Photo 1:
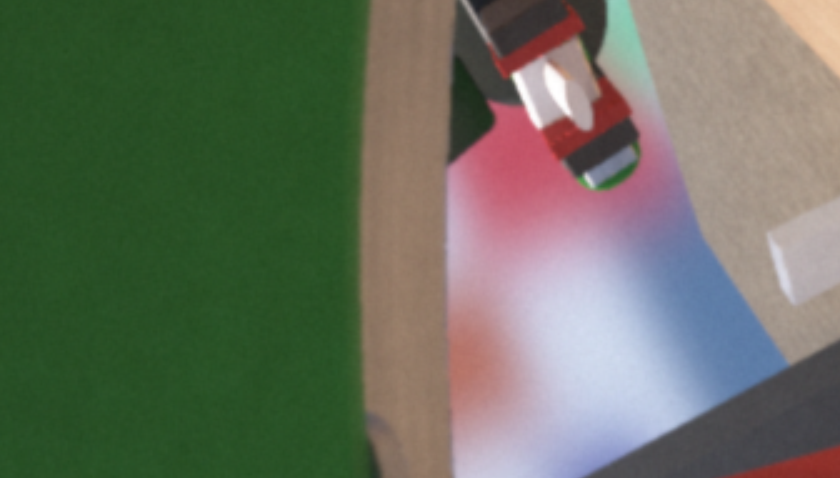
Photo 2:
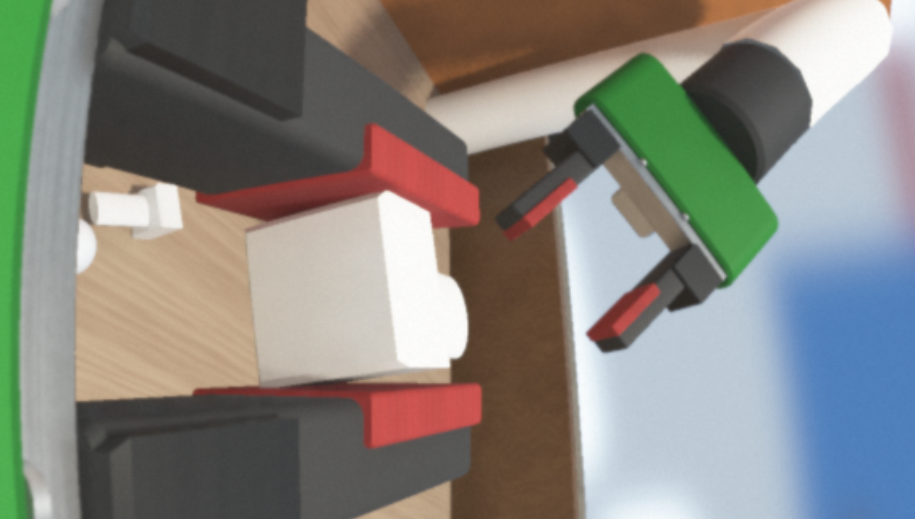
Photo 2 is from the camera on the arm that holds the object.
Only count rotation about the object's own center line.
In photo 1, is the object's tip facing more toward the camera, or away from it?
toward
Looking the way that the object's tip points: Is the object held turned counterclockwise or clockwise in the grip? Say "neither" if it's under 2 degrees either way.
counterclockwise
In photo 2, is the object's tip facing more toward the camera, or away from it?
away
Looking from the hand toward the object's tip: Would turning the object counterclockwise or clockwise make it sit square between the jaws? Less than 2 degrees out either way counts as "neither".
clockwise
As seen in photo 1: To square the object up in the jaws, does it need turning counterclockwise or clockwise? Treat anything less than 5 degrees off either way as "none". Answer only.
counterclockwise
